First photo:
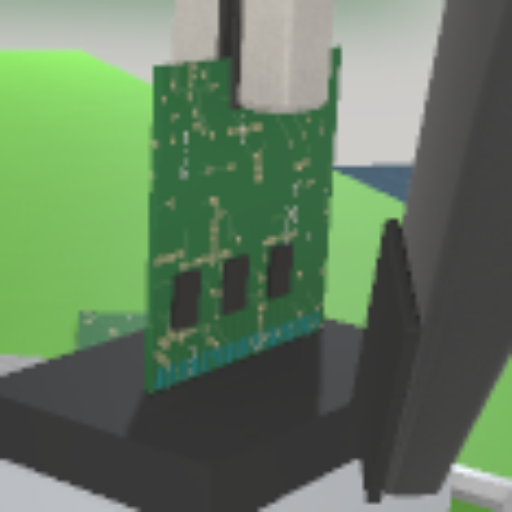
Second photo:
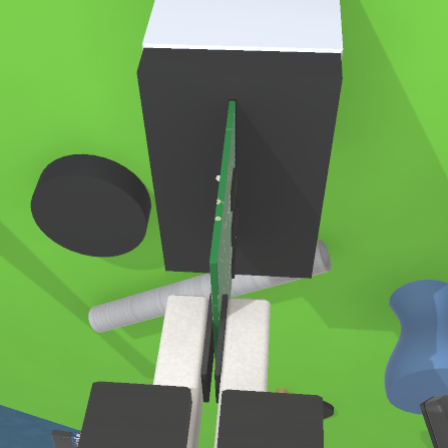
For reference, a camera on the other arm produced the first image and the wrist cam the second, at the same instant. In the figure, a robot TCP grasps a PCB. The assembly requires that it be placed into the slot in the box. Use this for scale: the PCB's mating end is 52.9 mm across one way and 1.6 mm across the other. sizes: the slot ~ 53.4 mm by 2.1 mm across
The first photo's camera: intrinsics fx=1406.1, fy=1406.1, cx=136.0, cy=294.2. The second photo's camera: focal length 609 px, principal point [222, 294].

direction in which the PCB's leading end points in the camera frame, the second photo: [0.08, -0.79, 0.60]
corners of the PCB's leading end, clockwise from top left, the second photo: [229, 102], [235, 102], [235, 238], [230, 238]
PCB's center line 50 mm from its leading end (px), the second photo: [218, 319]
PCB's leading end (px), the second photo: [233, 178]
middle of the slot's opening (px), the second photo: [232, 178]
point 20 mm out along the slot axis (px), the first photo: [244, 251]
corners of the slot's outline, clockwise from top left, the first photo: [141, 392], [314, 327], [323, 329], [151, 395]
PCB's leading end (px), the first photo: [239, 357]
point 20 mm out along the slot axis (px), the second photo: [227, 228]
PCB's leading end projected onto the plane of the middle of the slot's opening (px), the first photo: [239, 358]
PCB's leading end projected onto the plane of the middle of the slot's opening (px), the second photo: [233, 178]
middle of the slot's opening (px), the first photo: [239, 358]
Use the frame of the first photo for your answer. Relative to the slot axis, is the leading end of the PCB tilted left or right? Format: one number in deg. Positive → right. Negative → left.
0
